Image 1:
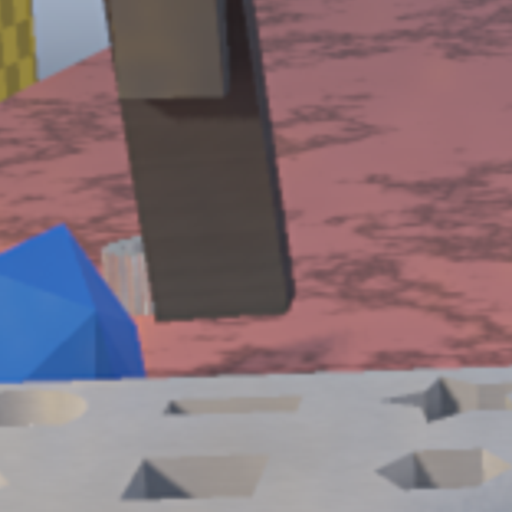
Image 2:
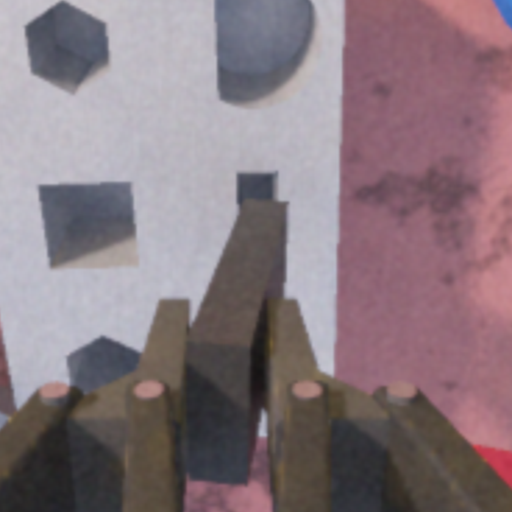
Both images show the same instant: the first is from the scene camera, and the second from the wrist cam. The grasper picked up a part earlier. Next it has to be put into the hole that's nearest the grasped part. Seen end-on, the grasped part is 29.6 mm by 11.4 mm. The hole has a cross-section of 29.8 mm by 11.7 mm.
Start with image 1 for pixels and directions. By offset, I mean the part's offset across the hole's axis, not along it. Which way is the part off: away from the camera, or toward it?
away
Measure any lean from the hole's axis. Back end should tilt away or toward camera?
away
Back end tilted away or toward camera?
toward
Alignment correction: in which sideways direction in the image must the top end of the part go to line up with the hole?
Right
